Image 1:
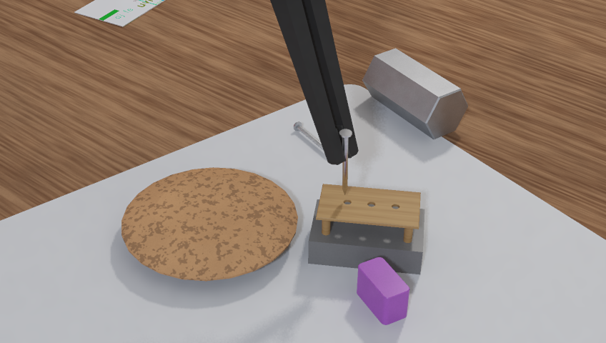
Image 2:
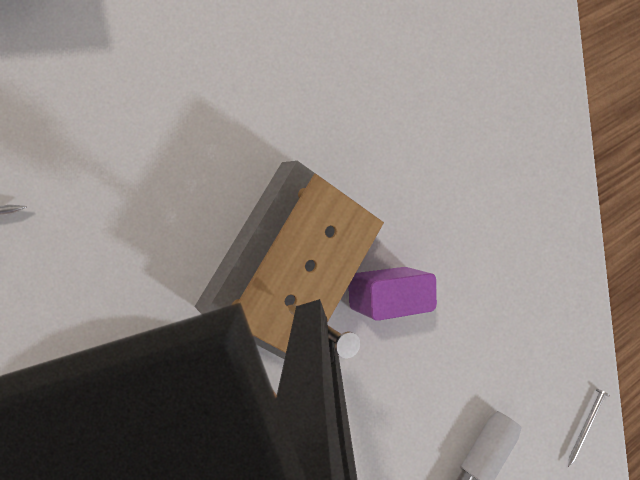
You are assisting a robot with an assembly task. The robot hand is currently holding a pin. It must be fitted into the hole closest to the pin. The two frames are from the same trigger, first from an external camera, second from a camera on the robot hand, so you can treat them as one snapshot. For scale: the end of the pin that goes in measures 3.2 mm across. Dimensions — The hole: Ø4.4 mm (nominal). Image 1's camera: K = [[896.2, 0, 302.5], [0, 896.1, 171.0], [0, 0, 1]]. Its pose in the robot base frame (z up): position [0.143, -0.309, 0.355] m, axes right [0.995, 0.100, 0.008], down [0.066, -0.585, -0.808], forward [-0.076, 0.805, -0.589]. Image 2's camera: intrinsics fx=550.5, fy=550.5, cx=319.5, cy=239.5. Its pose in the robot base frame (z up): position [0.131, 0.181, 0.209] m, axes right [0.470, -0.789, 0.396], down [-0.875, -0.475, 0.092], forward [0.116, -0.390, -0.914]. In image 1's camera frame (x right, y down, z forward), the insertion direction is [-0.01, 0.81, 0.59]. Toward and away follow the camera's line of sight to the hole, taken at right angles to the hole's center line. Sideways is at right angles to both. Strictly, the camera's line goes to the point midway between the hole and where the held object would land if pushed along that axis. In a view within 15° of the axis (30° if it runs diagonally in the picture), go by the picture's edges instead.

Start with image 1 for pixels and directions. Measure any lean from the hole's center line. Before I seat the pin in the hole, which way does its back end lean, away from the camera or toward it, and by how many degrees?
Toward the camera, by 2 degrees.
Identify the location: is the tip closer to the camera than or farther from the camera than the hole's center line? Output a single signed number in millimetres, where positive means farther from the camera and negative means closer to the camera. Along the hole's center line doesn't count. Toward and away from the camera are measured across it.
1.7
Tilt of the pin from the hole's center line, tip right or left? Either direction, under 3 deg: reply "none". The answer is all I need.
none
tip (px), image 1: [344, 194]
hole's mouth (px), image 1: [347, 201]
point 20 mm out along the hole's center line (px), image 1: [348, 174]
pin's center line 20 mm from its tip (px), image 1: [345, 167]
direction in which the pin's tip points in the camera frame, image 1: [0.02, 0.79, 0.62]
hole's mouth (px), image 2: [290, 301]
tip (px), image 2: [288, 305]
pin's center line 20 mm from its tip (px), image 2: [311, 321]
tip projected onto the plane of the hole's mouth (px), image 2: [284, 303]
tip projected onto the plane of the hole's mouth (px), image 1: [344, 200]
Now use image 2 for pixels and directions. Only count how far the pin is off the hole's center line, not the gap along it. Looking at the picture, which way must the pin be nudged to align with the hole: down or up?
Up
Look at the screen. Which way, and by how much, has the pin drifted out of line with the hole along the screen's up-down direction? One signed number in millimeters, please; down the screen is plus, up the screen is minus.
+1.8 mm
